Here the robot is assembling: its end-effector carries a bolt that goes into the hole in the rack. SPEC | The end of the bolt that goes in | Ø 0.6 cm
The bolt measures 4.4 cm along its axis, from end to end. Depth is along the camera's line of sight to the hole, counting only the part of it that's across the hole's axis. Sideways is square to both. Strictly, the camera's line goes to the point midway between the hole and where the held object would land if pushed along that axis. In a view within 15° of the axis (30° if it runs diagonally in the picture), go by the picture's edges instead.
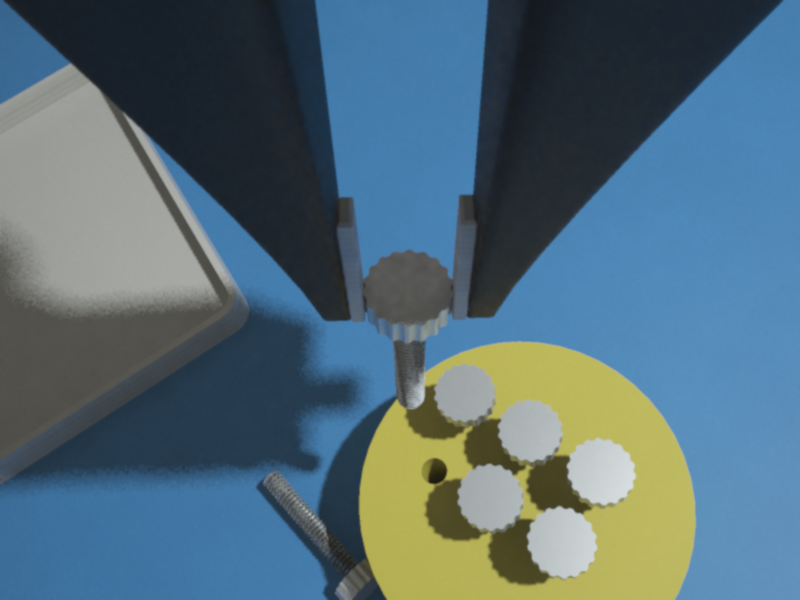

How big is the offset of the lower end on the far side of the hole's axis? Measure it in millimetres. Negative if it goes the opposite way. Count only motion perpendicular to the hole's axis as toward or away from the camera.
7

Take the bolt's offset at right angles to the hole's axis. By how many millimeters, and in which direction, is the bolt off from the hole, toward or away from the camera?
7 mm away from the camera

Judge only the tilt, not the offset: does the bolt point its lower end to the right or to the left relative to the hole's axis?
Left

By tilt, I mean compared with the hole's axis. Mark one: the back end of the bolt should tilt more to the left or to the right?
left
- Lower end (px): (410, 396)
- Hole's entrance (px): (434, 471)
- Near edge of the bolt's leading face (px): (417, 407)
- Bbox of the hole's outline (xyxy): [421, 458, 447, 484]
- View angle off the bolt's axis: 23°
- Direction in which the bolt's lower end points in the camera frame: [0.01, 0.51, 0.86]

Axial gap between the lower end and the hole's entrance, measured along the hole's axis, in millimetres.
Can't tell exactly when looking along the axis: about 21 to 40 mm. A side view would help.
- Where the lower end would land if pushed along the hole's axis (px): (433, 439)
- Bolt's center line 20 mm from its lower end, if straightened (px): (392, 363)
